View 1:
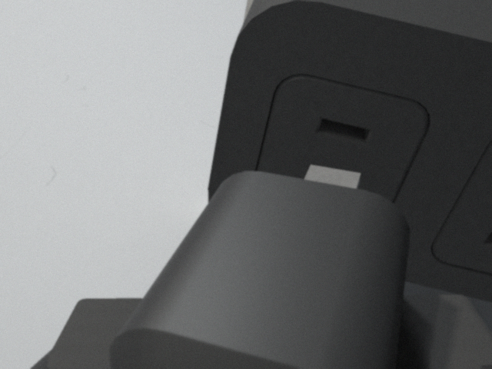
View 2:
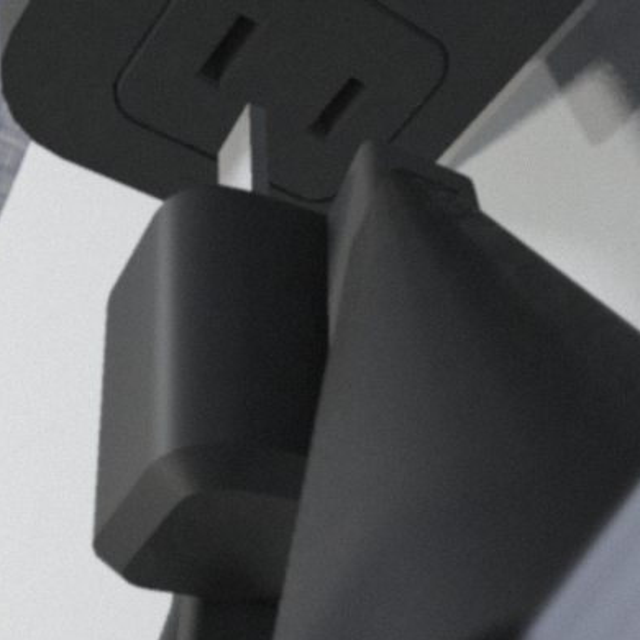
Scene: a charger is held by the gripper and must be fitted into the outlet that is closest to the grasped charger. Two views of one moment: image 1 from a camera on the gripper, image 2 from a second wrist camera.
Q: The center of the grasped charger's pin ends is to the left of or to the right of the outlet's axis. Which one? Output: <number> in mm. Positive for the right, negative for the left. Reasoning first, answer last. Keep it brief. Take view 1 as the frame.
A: Tip at [330, 213], outlet at [331, 167]
Gap along the axis ≈ 10.8 mm
Pushed straight in, it lands at [333, 166]
Its miss has a component of 1.6 px to the right
Scale that way ≈ 6.8 px/mm
Offset = 1.6 / 6.8 = 0.2 mm
Final answer: +0.2
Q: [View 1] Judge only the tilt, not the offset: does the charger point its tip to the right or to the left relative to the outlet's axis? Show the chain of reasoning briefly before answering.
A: Tip at [330, 213]
20 mm back along its center line: [293, 321]
If it were straight, that would be at [324, 337]
The difference has a component of 30.7 px to the left
At about 9.75 px/mm, that's 30.7 / 9.75 = 3.1 mm
Its rear end leans asin(3.1 / 20) = 9° that way, so its tip points to the right
Final answer: Right
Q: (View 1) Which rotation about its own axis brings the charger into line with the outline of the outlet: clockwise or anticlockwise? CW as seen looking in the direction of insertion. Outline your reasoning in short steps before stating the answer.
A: Across its tip, its midline runs from [307, 208] to [354, 217]
Matched to the outlet, that would run from [308, 205] to [353, 221]
So it's rolled about 11° anticlockwise
Final answer: Clockwise
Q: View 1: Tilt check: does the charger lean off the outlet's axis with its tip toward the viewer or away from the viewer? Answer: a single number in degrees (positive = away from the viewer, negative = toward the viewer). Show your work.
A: Tip at [330, 213]
20 mm back along its center line: [293, 321]
If it were straight, that would be at [324, 337]
The difference has a component of 10.6 px toward the viewer
At about 6.14 px/mm, that's 10.6 / 6.14 = 1.7 mm
Its rear end leans asin(1.7 / 20) = 5° that way, so its tip points away from the viewer
Final answer: +5
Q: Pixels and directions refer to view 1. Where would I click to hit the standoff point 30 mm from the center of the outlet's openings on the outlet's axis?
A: [322, 331]
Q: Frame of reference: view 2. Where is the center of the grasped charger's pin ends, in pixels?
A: [308, 151]
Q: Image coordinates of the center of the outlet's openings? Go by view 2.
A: [286, 81]
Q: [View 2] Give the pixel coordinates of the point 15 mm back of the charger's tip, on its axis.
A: [317, 285]
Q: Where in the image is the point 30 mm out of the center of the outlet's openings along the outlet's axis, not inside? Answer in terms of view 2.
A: [356, 309]
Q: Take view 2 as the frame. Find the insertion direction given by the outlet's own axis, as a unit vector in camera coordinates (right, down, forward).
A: [-0.23, -0.75, 0.62]
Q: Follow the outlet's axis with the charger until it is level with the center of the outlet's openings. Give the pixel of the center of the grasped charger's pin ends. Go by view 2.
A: [286, 79]
